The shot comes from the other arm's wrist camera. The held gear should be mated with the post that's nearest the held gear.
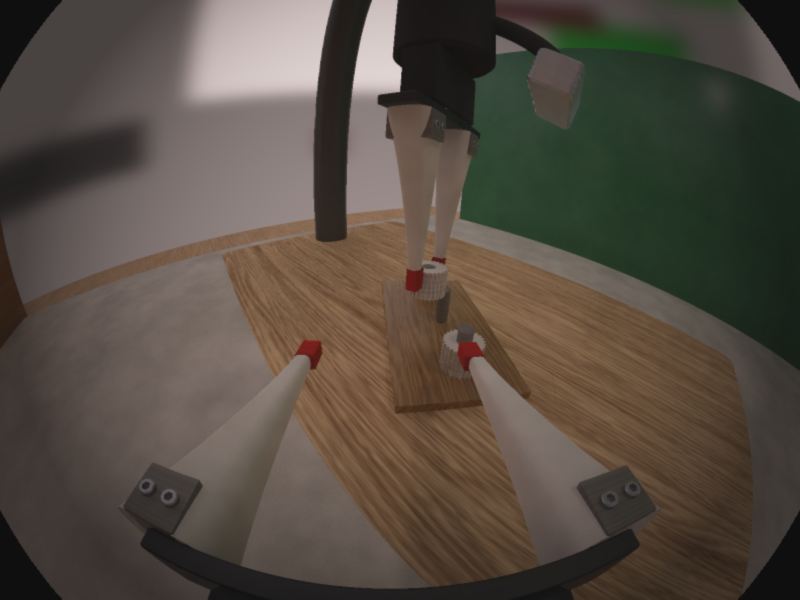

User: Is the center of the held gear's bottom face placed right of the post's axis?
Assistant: no
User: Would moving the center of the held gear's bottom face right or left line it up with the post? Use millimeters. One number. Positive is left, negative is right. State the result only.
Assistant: -13.5
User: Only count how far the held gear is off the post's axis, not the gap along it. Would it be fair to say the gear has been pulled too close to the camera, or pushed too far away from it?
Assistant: pulled
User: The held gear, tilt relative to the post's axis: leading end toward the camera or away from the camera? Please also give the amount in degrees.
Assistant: 1 deg toward
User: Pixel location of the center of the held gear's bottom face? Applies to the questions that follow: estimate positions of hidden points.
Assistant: [426, 292]
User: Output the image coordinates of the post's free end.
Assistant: [444, 286]
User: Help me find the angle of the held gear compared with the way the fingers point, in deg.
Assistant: 3
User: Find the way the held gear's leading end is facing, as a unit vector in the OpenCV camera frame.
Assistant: [-0.05, 0.89, 0.45]
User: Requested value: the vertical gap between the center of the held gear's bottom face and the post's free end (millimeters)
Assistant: 0.4
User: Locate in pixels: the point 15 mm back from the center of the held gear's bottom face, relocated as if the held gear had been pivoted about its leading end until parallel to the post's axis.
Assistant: [428, 273]
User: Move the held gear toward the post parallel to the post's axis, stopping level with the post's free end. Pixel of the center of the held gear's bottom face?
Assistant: [426, 292]
